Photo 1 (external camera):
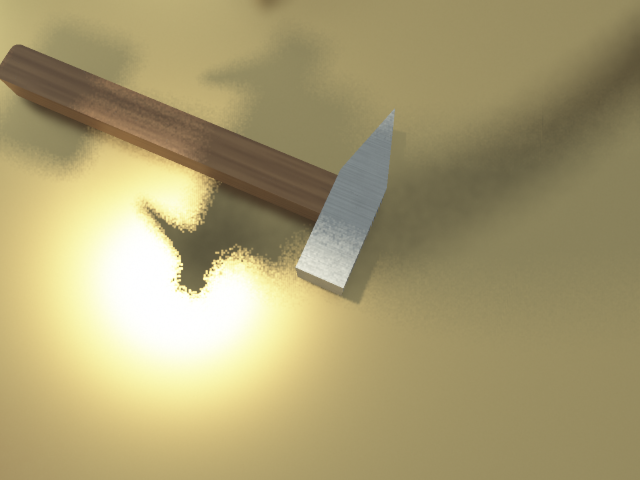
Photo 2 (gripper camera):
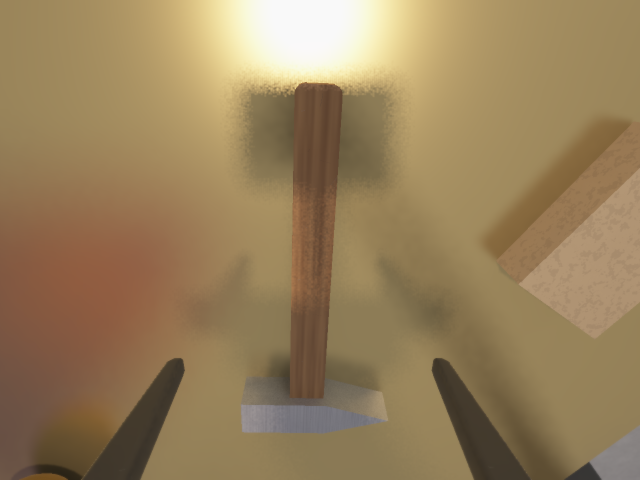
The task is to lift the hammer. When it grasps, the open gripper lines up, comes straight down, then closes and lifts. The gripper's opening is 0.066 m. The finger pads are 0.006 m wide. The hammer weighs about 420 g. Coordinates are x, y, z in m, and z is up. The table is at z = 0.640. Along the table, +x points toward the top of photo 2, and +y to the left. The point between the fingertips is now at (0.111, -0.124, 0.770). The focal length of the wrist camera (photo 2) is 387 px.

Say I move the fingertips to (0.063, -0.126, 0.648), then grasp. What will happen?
It swings in the fingers, since they grip too far from its center of mass.
